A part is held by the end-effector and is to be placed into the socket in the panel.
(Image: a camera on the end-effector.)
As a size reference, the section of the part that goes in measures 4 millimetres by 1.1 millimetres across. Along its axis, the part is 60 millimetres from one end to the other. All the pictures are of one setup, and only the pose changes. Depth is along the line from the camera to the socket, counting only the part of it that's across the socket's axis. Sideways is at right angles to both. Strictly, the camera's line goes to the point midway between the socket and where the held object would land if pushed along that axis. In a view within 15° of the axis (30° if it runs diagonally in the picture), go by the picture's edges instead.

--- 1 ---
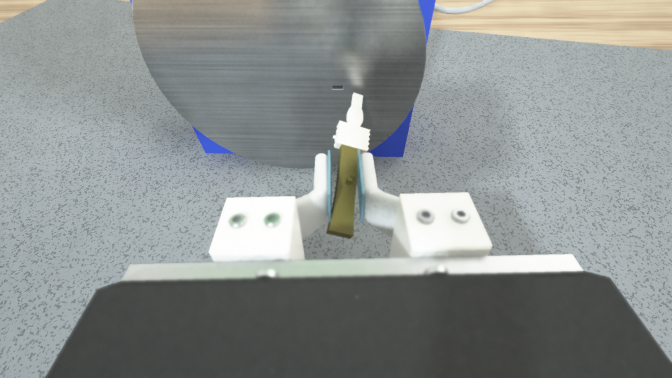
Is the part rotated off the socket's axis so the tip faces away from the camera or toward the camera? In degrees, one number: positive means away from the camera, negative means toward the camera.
-10

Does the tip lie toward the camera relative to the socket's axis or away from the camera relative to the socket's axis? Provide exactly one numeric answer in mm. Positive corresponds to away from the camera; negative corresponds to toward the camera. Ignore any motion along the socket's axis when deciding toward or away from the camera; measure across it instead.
+1.3

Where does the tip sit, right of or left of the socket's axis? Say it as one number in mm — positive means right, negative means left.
+8.3

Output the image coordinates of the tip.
(357,95)

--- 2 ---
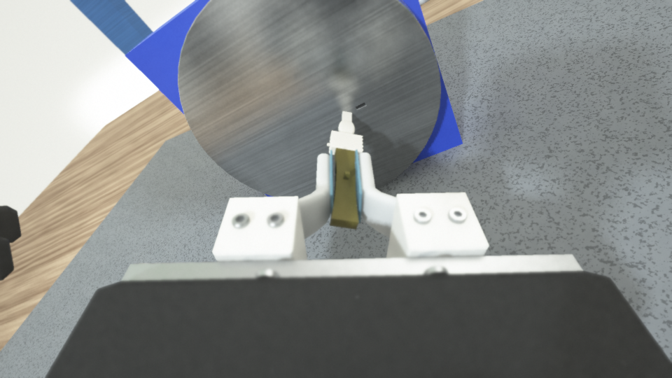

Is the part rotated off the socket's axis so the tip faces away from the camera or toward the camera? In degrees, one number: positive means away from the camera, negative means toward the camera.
0

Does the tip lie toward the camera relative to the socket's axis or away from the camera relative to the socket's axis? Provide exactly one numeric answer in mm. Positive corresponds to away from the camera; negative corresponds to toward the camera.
+2.3

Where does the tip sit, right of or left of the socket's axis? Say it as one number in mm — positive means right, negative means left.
-6.0

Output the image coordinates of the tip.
(347,112)

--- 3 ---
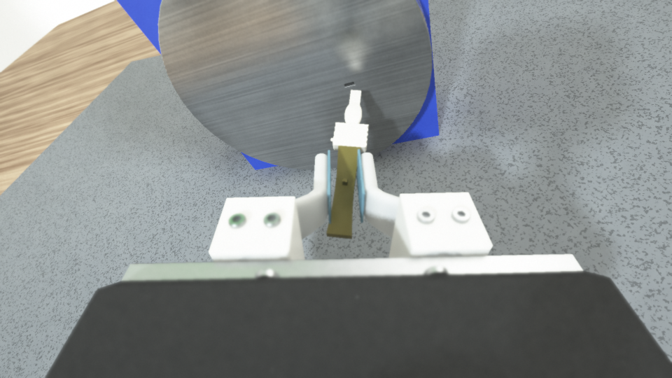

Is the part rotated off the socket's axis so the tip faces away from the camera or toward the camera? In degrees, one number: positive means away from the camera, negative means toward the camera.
-11

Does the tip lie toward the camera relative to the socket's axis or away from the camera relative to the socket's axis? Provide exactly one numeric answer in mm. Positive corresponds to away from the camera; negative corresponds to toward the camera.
-1.8

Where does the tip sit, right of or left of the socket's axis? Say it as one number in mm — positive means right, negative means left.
+2.8

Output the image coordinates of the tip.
(356,91)

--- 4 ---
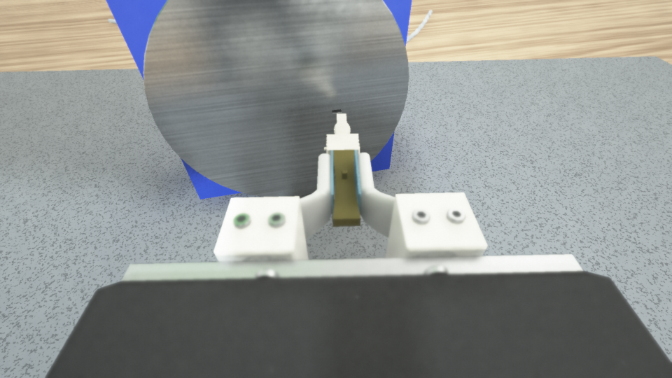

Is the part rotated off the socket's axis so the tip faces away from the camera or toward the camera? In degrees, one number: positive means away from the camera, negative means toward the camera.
+4

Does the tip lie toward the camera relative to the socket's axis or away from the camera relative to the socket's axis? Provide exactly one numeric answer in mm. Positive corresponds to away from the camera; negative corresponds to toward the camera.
-2.7

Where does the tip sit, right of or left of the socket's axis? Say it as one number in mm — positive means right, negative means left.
+1.2

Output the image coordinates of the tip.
(341,114)

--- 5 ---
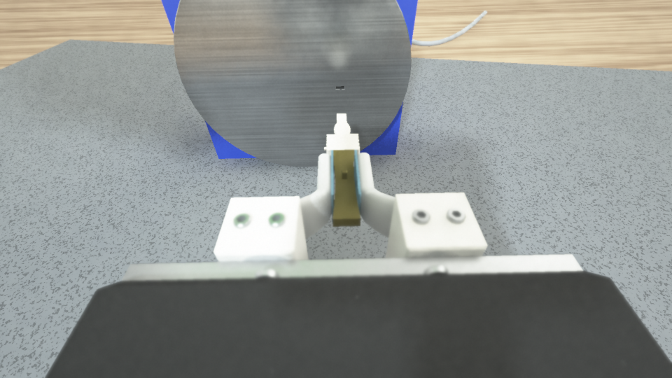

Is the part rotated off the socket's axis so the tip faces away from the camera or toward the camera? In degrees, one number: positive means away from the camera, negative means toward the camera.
0

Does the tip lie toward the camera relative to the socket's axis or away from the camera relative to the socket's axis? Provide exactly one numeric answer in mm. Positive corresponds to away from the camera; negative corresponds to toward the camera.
0.0

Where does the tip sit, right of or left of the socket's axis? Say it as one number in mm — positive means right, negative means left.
0.0

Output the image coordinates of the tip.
(341,114)

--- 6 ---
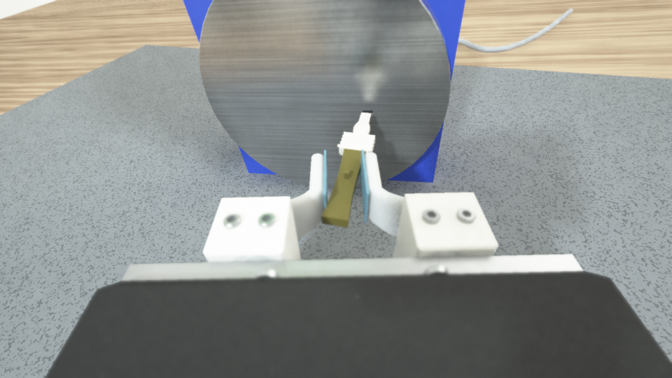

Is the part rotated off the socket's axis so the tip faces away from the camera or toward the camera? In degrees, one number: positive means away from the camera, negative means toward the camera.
-1

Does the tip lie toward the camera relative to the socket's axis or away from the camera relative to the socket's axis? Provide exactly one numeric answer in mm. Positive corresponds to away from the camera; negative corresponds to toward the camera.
-2.1

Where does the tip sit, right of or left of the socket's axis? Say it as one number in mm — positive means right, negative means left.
-0.5

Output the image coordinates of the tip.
(366,114)

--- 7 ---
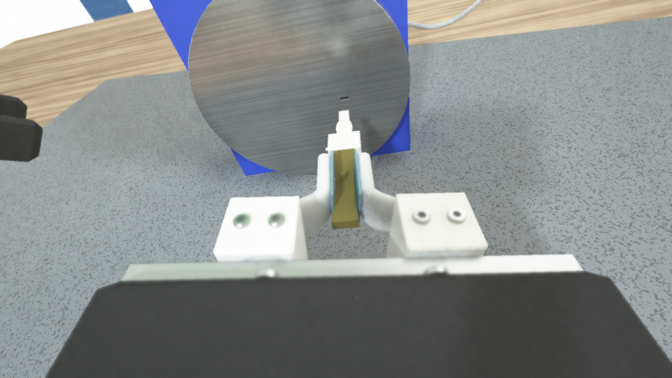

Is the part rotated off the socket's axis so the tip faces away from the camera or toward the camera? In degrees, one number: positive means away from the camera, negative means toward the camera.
0

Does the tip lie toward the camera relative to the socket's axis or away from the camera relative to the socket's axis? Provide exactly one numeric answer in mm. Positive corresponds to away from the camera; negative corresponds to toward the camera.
-9.7

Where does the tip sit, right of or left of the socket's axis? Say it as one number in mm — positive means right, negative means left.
-0.7

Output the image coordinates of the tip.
(344,111)

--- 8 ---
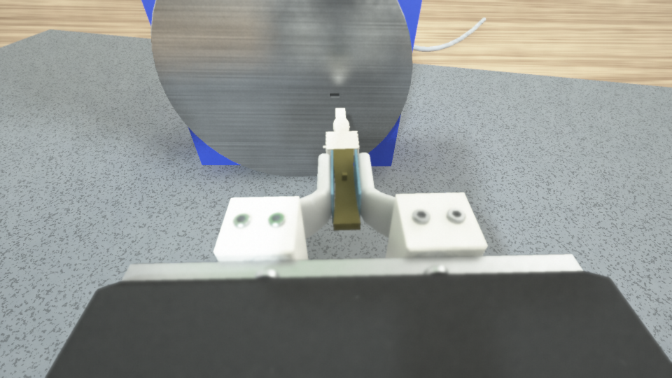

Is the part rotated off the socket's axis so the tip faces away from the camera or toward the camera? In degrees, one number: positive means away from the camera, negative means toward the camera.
-5

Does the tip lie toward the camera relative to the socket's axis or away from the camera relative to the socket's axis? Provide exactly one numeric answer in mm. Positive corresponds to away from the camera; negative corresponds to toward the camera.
+0.3

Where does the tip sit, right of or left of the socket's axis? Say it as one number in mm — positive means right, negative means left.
+2.3

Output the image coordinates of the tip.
(340,109)
